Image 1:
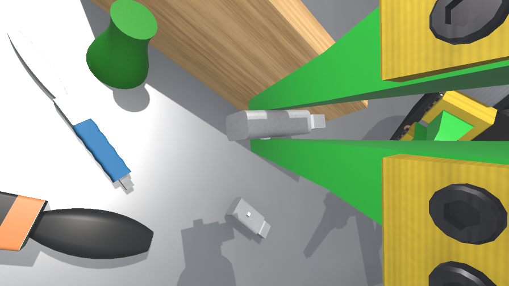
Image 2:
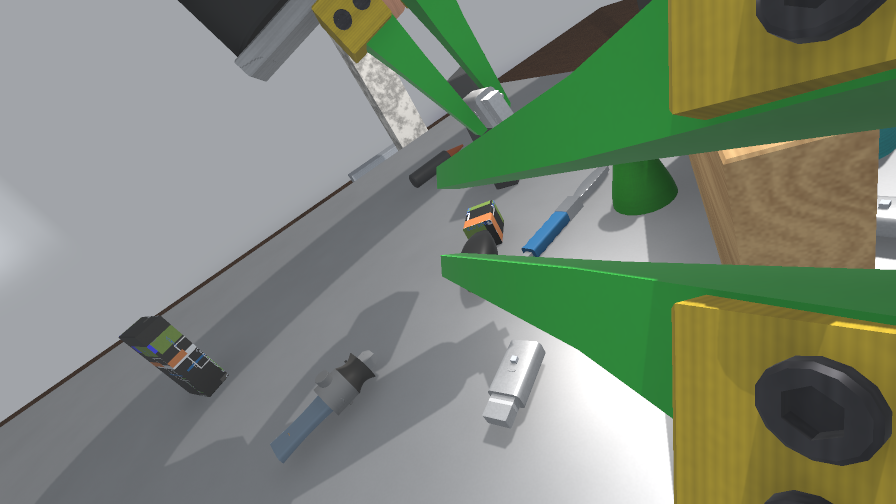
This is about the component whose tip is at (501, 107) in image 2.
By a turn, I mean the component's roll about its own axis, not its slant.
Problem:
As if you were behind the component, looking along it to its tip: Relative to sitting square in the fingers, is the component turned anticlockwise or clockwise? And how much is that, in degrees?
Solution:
5 deg anticlockwise

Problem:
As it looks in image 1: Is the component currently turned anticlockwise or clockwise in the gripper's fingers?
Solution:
Anticlockwise

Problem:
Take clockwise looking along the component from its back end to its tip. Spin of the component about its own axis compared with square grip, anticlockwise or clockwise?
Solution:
Anticlockwise
